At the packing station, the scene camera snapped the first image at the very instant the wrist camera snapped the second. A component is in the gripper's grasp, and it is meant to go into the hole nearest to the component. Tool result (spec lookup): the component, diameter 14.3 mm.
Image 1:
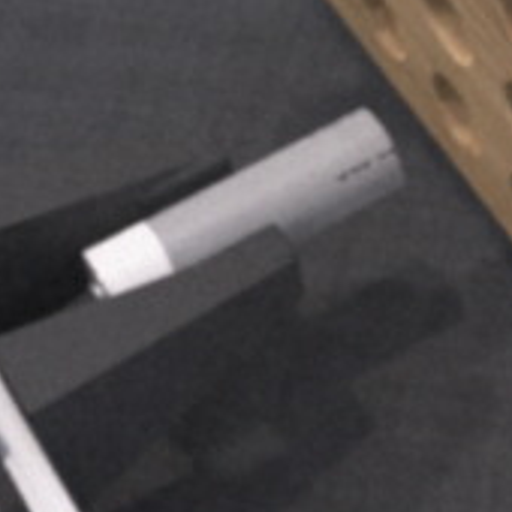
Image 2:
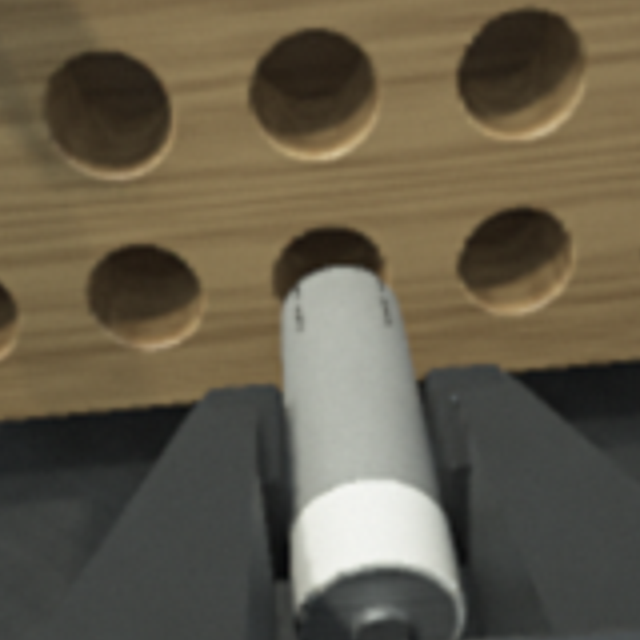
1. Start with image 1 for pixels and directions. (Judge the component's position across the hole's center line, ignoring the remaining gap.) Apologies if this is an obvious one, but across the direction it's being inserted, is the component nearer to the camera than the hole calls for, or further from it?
nearer
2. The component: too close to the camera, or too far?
Too close
